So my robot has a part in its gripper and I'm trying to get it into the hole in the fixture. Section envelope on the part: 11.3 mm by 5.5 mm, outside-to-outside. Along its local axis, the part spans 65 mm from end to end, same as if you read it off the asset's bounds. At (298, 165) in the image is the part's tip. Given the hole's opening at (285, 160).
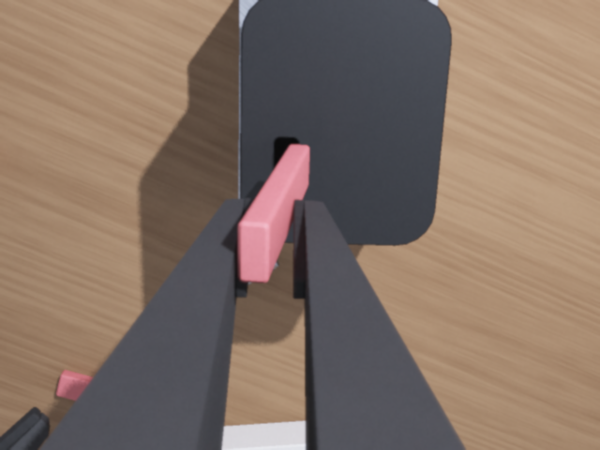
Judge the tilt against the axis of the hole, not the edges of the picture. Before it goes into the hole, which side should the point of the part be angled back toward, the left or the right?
It should be angled back toward the left.
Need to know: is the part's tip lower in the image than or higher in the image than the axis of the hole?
higher
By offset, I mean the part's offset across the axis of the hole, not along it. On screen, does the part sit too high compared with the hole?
Yes
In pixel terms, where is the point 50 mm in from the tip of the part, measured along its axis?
(267, 226)
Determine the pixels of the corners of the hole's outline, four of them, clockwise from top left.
(273, 137), (299, 138), (297, 182), (272, 182)
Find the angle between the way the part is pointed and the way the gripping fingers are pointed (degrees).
13.5°
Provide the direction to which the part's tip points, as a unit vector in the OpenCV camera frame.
[0.12, -0.31, 0.94]
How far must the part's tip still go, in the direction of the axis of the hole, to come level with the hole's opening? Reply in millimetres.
Hard to tell from nearly end-on: roughly 1 to 23 mm. A look from the side would settle it.
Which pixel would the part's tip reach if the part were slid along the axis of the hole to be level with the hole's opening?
(298, 152)
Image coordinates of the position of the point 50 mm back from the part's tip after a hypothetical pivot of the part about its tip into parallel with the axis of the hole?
(301, 228)
